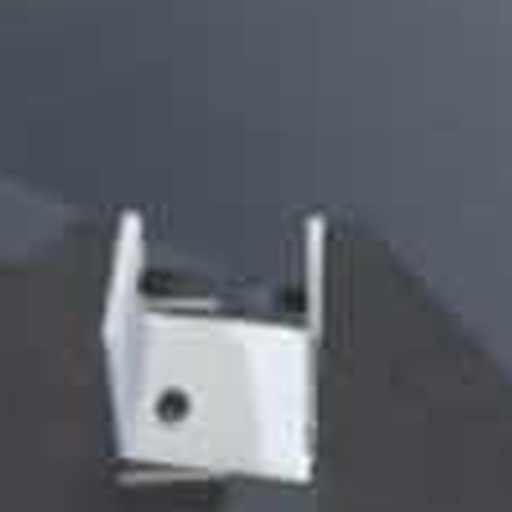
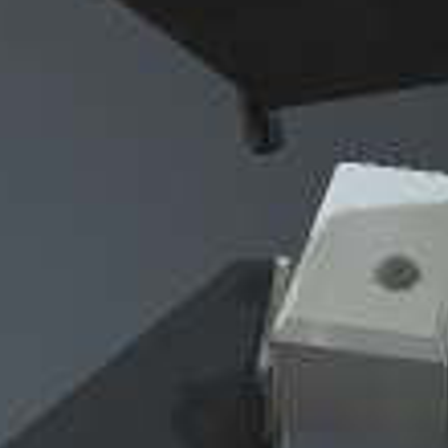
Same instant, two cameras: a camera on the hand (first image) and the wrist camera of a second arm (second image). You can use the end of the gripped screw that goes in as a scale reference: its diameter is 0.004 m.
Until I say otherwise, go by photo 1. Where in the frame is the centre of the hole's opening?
[171, 407]

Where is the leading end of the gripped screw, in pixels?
[247, 293]

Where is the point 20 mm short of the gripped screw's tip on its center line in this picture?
[231, 291]

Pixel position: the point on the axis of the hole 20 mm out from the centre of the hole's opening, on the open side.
[156, 423]

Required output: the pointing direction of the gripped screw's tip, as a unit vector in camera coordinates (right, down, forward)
[-0.05, 0.11, 0.99]

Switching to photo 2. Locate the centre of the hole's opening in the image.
[397, 272]

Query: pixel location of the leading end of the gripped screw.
[266, 143]

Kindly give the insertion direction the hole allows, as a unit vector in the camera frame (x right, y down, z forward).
[-0.04, 0.74, 0.67]

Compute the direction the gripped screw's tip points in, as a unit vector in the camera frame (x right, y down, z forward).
[-0.03, 0.70, 0.72]

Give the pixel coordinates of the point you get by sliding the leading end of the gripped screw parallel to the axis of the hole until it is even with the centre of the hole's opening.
[275, 207]

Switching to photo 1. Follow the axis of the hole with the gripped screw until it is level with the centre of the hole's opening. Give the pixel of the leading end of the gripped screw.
[249, 293]

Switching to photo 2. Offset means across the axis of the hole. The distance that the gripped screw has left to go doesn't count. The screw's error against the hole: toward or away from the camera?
Away

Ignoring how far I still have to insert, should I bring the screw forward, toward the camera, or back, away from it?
I should bring it forward.

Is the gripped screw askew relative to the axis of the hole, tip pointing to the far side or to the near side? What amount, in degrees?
Hard to tell from this view: probably between 1° to the near side and 31° to the far side. I'd look again from closer, or from another side.

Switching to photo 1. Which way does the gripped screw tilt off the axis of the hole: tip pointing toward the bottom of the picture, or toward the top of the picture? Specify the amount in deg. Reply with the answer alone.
1° down

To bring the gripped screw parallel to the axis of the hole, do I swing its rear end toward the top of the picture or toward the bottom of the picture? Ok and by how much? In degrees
1° down
